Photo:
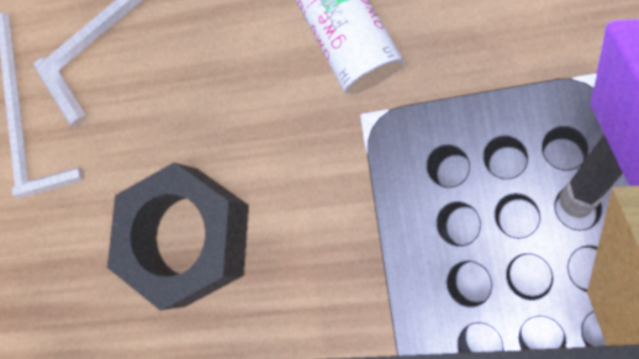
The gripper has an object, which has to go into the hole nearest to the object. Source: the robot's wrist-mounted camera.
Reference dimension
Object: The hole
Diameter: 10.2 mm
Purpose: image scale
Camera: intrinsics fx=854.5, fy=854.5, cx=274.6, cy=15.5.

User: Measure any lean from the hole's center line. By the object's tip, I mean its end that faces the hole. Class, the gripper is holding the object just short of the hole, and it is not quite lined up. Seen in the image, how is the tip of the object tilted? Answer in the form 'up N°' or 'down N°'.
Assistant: down 15°
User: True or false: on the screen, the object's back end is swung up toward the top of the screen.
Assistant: True
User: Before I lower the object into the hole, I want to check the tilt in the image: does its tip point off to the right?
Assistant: No
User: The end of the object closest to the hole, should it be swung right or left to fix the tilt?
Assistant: It should be swung right.
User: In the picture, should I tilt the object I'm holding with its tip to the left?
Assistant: No
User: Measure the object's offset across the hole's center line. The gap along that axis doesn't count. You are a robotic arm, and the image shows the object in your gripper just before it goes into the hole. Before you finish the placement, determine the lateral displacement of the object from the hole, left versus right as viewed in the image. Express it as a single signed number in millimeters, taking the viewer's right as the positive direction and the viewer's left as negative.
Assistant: -1.3 mm
